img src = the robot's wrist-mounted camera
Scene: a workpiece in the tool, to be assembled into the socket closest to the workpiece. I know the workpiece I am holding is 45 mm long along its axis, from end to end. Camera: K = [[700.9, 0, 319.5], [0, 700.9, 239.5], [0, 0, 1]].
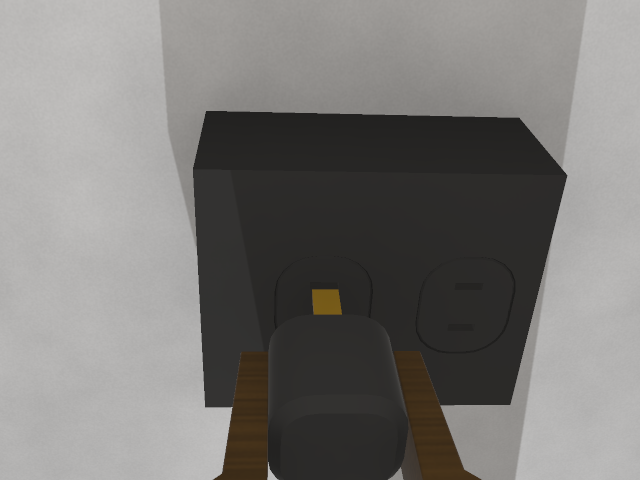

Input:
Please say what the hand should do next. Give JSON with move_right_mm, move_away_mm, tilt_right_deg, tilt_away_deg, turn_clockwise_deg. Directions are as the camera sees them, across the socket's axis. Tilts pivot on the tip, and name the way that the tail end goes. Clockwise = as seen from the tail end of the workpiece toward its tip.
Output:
{"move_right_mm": 0.0, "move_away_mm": 0.0, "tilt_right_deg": 0, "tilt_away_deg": 0, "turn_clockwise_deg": 0}

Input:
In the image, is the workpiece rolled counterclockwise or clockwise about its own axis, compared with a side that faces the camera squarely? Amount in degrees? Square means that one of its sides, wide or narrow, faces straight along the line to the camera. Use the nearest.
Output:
Clockwise, 8°

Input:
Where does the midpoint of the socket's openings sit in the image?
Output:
(323, 307)

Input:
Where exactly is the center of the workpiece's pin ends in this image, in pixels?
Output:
(323, 312)

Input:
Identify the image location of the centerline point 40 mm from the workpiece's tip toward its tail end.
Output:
(336, 434)

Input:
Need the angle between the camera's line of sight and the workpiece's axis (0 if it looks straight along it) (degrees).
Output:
37°

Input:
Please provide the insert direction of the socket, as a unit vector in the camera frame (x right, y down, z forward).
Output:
[-0.06, -0.51, 0.86]

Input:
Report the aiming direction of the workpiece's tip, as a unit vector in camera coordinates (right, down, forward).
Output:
[-0.06, -0.51, 0.86]

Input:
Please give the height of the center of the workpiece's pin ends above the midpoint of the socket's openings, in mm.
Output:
2.3 mm

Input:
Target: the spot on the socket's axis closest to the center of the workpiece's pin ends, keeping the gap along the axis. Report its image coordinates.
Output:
(323, 312)

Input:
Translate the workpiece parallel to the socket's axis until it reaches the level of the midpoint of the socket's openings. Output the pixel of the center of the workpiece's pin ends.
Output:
(323, 307)

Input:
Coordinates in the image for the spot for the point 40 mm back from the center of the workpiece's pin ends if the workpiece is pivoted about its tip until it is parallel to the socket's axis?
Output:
(336, 435)
